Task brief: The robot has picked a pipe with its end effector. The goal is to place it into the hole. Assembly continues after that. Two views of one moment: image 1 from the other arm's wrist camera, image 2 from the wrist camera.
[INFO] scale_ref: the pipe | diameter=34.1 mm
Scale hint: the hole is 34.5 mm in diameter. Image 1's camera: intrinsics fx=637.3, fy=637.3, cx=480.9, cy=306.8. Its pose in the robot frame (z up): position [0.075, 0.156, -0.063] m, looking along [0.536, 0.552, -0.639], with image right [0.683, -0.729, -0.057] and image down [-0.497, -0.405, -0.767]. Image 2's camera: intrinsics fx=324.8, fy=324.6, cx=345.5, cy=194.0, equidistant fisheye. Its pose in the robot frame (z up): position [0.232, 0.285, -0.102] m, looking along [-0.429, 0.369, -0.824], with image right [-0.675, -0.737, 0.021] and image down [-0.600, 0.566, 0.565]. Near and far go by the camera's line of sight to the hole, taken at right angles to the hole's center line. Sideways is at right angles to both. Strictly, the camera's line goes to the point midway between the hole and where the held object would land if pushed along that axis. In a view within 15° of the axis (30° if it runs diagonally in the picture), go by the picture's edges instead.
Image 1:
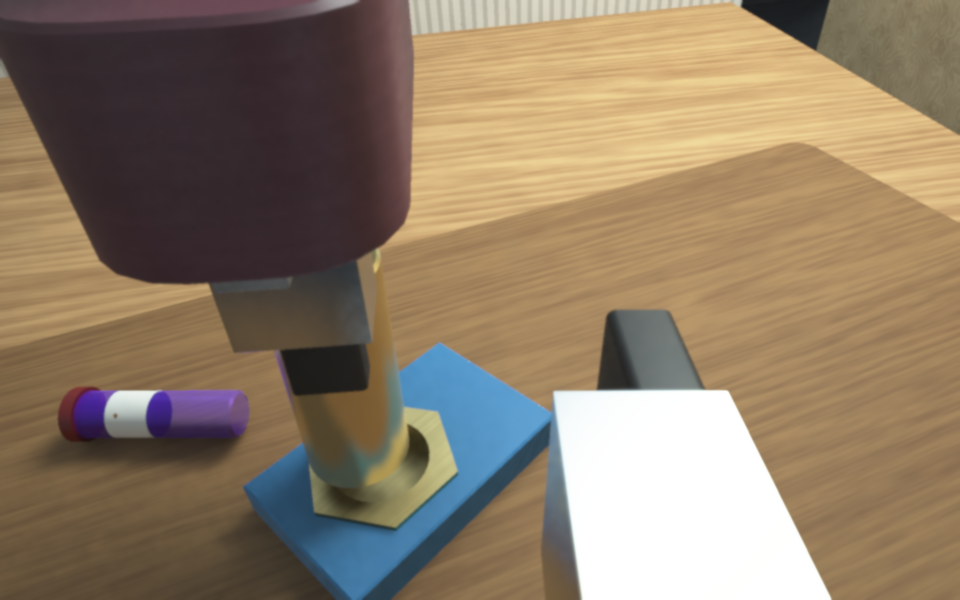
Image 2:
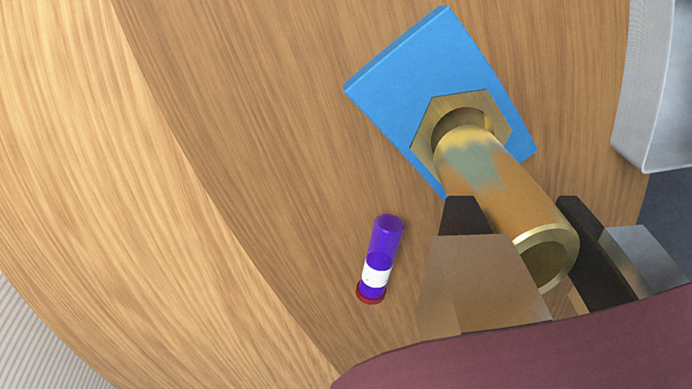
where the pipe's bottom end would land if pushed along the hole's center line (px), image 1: [363, 460]
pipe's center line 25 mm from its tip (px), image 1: [347, 394]
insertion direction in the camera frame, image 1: [0.06, 0.77, 0.64]
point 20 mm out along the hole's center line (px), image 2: [477, 158]
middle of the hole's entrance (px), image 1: [380, 458]
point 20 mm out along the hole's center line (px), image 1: [370, 421]
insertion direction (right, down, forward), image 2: [-0.02, -0.57, 0.82]
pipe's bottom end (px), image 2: [466, 157]
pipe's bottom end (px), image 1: [359, 445]
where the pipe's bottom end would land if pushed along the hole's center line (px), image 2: [461, 149]

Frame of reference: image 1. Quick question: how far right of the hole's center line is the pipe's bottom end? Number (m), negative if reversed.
-0.0058
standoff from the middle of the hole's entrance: 0.0078 m
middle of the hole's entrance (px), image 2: [463, 139]
